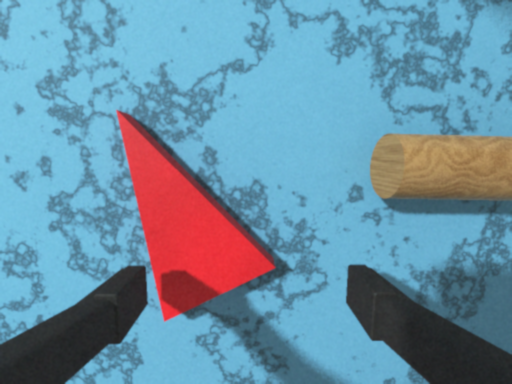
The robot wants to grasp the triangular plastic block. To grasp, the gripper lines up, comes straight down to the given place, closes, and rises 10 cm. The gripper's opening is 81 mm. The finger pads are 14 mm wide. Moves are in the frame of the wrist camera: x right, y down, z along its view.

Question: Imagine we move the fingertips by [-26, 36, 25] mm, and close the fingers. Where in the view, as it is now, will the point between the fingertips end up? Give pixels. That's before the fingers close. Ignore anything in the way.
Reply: [198, 337]

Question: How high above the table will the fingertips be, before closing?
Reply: 6 mm

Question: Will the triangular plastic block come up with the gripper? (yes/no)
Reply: no
